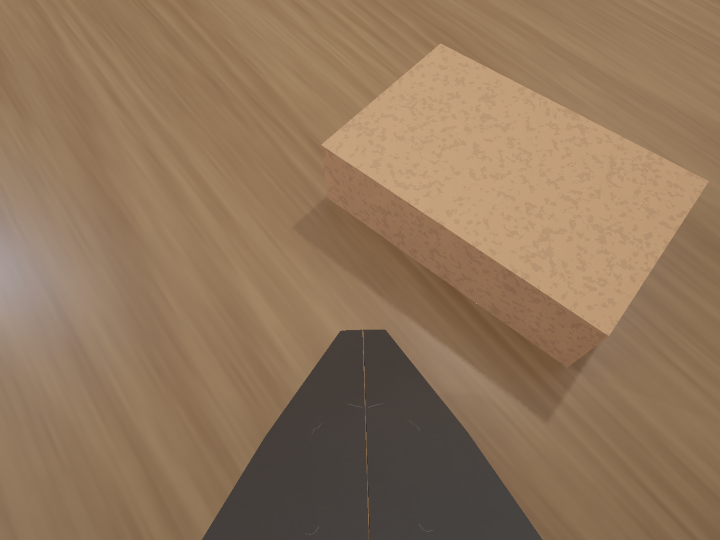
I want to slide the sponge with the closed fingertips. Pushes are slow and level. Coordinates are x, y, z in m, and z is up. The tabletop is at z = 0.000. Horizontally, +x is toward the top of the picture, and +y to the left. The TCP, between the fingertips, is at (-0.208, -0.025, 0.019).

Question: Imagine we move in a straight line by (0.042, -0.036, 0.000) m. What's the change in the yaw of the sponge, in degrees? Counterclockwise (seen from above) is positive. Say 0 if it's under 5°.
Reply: 0

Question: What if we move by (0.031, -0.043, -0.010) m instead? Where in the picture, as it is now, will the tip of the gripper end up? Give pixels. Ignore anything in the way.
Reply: (485, 260)

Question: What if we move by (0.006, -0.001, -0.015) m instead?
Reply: (365, 334)
